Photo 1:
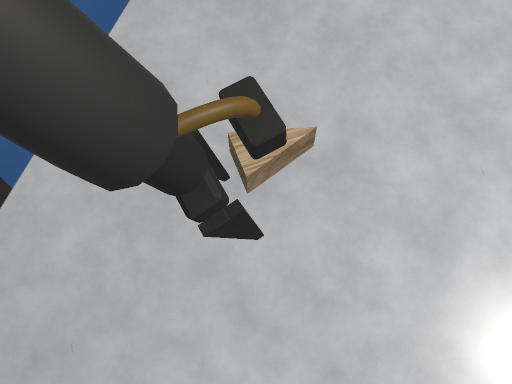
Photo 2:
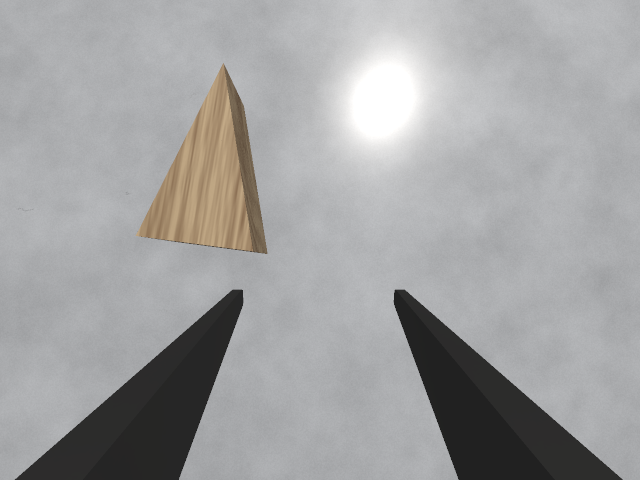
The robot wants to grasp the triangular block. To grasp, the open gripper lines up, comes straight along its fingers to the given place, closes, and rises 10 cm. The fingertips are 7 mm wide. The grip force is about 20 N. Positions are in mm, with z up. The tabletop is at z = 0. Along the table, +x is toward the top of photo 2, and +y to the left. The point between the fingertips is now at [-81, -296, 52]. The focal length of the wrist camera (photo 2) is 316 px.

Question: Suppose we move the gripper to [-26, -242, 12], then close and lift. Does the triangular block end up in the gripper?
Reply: Yes
